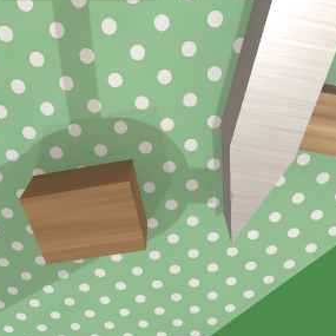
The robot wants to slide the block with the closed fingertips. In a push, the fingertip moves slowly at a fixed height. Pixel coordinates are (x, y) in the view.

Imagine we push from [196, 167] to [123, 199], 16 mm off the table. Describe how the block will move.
It slides along with almost no turn.
